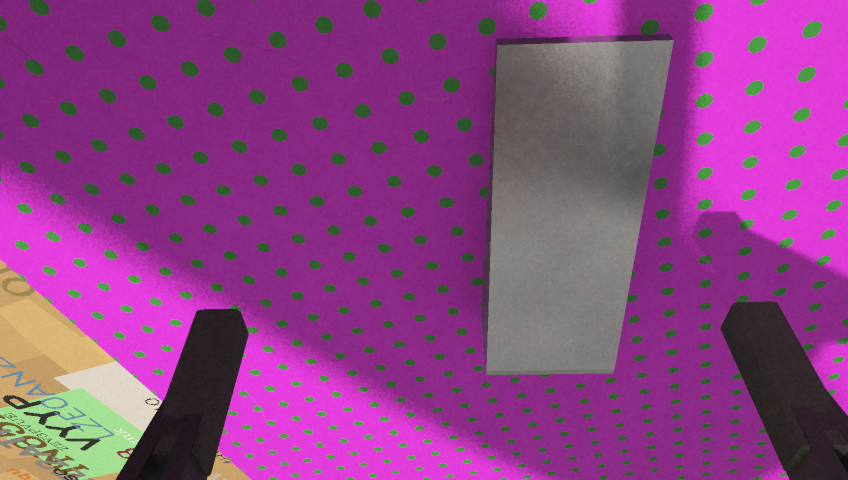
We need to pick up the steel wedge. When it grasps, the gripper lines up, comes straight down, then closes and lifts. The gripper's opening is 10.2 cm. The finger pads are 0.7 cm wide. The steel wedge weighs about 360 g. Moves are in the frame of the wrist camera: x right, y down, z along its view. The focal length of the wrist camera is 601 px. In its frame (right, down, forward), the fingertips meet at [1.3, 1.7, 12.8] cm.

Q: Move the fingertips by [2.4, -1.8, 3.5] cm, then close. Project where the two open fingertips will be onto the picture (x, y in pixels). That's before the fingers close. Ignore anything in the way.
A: [370, 236] and [748, 230]

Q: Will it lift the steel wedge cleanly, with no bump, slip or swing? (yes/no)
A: yes
